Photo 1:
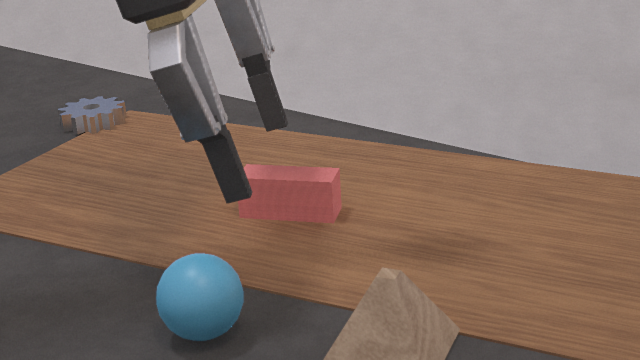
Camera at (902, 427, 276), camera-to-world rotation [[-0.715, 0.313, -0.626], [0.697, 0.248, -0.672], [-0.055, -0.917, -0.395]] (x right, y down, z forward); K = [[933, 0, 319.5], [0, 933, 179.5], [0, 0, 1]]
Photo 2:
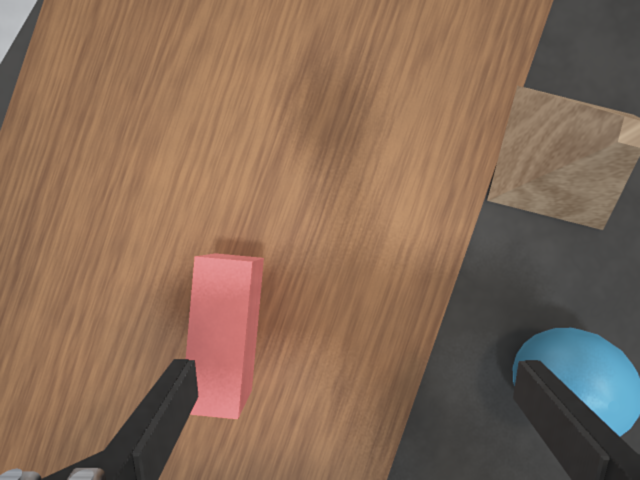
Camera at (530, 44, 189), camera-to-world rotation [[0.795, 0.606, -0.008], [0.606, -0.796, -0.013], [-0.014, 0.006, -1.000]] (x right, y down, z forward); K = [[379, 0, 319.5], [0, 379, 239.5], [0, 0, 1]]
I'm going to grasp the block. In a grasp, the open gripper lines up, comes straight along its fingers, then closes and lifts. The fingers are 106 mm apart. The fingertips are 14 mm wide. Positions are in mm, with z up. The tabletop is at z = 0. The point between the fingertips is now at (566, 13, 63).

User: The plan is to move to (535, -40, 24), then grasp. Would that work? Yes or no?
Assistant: Yes
